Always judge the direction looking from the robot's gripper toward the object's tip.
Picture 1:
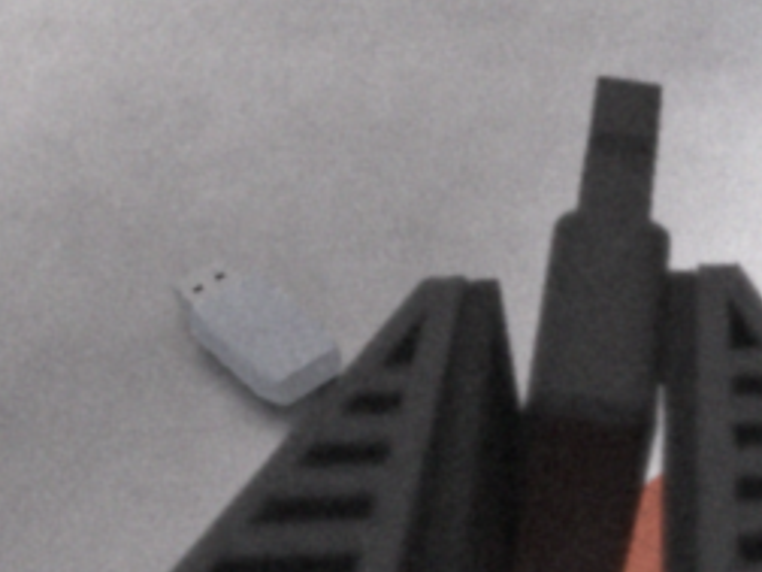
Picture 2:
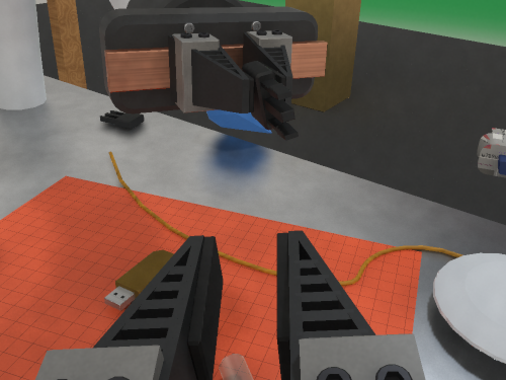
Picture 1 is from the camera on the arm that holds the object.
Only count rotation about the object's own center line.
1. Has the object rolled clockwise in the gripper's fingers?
yes
